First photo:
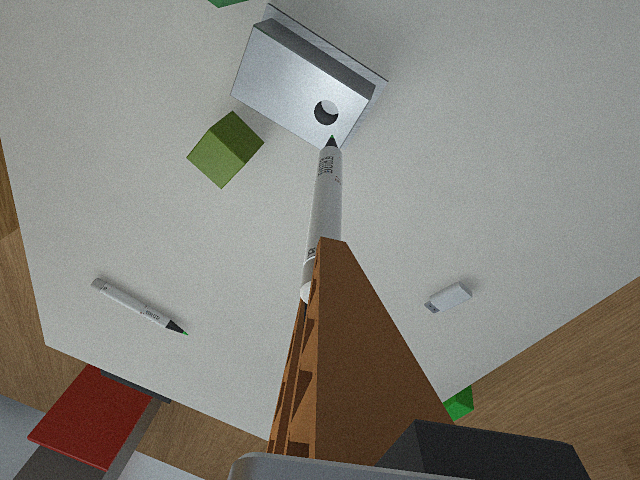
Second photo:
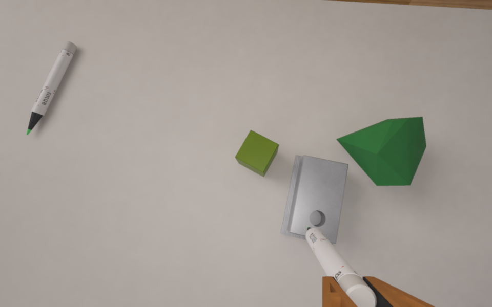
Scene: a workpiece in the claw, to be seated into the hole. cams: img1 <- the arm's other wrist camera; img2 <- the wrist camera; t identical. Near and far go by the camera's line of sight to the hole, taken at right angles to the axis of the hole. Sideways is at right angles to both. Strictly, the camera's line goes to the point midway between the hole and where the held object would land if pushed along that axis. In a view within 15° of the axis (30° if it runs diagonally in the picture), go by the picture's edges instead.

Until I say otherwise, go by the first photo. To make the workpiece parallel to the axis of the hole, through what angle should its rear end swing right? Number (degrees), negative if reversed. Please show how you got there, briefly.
Leading end at (332, 135)
50 mm back along its center line: (329, 174)
If it were straight, that would be at (314, 170)
The difference has a component of 14.9 px right
At about 1.9 px/mm, that's 14.9 / 1.9 = 7.8 mm
Its rear end leans asin(7.8 / 50) = 9° that way, so its leading end points left
Answer: -9

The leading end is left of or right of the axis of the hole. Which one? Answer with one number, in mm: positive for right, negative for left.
10.3

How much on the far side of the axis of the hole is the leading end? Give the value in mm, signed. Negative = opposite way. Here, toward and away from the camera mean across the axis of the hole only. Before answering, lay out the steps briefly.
Leading end at (332, 135), hole at (326, 112)
Gap along the axis ≈ 5.4 mm
Pushed straight in, it lands at (333, 132)
Its miss has a component of 12.8 px away from the camera
Scale that way ≈ 1.52 px/mm
Offset = 12.8 / 1.52 = 8.4 mm
Answer: 8.4
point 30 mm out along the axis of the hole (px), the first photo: (315, 129)
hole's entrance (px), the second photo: (317, 218)
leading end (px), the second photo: (307, 227)
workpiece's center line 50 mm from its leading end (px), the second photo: (319, 243)
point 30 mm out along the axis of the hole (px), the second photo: (324, 219)
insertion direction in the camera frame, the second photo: [0.08, 0.20, 0.98]
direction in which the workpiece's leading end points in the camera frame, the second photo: [0.07, 0.04, 1.00]
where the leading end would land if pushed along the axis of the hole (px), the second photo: (307, 227)

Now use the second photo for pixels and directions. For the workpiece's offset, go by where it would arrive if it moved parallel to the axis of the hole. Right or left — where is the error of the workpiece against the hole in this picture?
Left

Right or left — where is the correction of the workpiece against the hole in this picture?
Right
